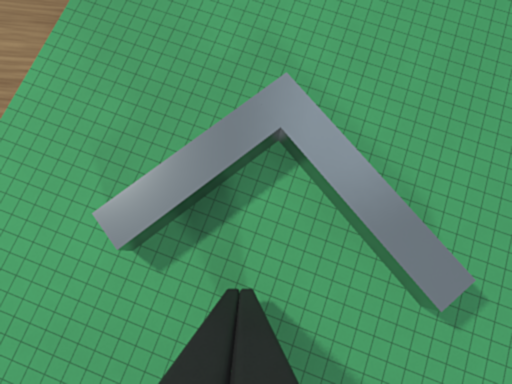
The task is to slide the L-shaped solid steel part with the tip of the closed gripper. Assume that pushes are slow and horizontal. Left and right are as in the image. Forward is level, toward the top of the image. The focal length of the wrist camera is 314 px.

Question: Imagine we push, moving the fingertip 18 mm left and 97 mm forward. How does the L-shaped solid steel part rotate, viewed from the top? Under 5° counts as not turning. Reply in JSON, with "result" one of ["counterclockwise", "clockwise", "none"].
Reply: {"result": "clockwise"}

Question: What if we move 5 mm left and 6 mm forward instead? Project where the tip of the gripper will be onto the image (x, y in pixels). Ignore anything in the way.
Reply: (230, 291)
